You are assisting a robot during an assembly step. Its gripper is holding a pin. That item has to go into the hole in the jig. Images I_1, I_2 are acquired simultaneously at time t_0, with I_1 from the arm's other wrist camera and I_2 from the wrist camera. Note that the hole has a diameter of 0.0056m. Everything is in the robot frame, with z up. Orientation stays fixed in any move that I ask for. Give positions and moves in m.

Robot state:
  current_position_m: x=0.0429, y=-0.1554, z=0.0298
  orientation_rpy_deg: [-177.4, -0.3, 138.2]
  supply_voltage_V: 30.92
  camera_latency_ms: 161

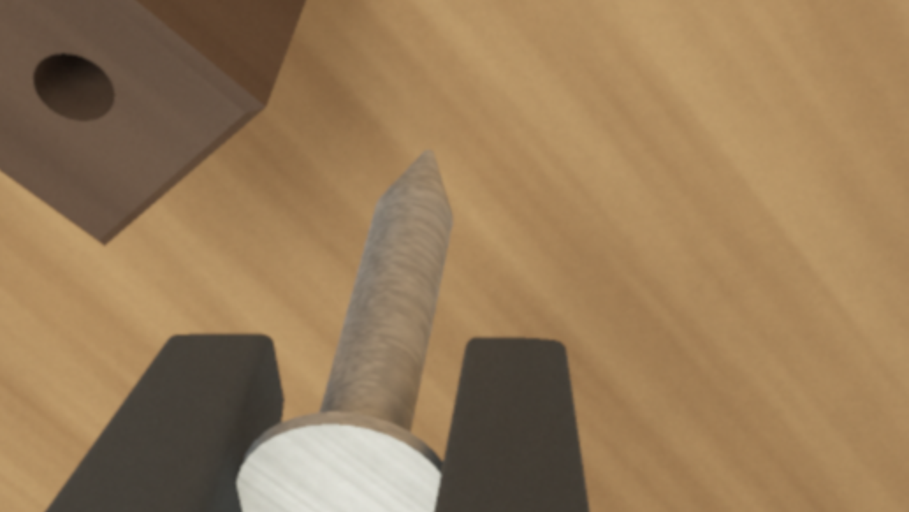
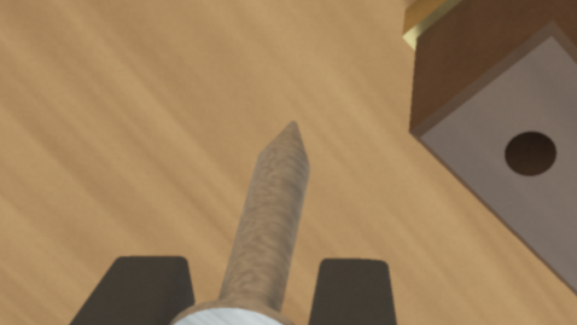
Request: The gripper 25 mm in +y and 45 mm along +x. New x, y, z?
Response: x=0.0879, y=-0.1304, z=0.0298

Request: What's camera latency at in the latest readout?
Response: 161 ms

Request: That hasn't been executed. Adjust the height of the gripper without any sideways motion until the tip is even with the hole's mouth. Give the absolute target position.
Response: x=0.0429, y=-0.1554, z=0.0284
